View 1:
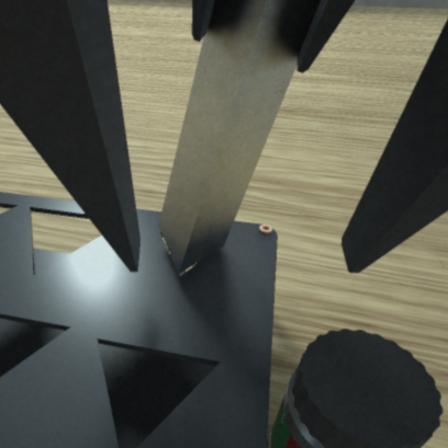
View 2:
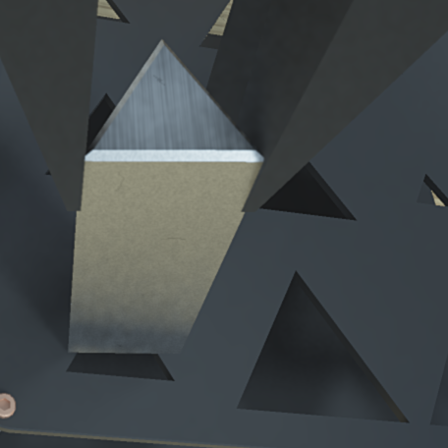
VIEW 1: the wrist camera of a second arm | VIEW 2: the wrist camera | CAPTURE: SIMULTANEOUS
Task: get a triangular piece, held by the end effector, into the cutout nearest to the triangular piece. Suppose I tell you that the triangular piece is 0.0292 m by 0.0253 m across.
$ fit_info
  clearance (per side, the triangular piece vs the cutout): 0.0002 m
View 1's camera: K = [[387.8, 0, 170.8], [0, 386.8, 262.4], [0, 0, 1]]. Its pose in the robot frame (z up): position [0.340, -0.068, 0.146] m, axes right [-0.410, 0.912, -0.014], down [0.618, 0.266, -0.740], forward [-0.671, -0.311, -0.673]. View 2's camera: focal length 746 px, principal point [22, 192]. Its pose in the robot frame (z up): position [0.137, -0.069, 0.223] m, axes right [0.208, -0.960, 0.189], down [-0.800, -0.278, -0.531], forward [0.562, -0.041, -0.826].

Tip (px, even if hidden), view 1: [186, 250]
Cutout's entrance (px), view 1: [188, 248]
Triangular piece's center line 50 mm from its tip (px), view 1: [222, 136]
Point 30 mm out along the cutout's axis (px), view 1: [190, 187]
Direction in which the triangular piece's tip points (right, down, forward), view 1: [-0.21, 0.72, 0.67]
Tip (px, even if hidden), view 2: [121, 324]
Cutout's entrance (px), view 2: [119, 345]
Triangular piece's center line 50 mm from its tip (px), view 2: [141, 239]
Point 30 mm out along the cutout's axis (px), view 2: [156, 299]
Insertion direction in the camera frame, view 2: [-0.19, 0.53, 0.83]
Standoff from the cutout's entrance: 3 mm
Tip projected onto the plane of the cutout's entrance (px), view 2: [118, 328]
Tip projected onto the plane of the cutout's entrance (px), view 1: [186, 255]

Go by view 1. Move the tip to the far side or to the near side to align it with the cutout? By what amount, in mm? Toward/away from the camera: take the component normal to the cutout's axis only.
Far side, 5 mm

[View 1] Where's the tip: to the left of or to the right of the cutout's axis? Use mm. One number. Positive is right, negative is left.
-1

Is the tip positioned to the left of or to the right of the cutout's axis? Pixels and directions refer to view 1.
Left

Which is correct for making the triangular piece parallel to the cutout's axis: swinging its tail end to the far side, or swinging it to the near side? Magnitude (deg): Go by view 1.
0 degrees

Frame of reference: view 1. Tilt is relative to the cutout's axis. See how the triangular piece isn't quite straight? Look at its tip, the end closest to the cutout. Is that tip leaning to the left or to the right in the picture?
Left

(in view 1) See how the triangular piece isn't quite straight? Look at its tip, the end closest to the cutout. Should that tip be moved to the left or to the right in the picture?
Right
